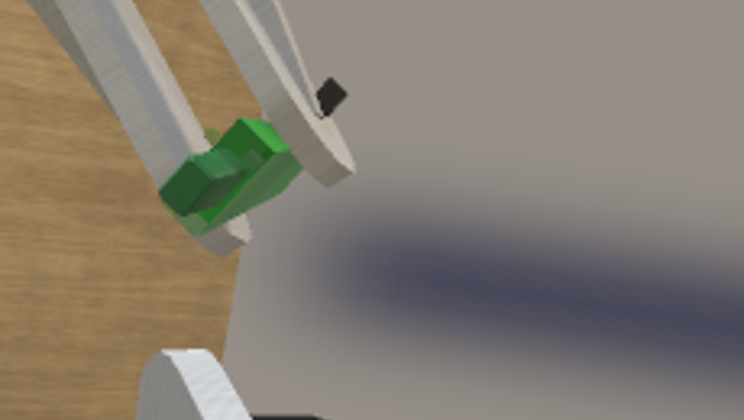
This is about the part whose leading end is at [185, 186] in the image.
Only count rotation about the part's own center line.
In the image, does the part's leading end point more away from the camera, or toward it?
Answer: toward
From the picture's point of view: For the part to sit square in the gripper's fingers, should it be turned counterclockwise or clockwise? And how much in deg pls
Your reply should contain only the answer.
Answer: clockwise, 14 deg
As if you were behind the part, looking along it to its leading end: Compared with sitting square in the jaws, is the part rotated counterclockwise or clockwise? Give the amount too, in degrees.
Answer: clockwise, 14 deg
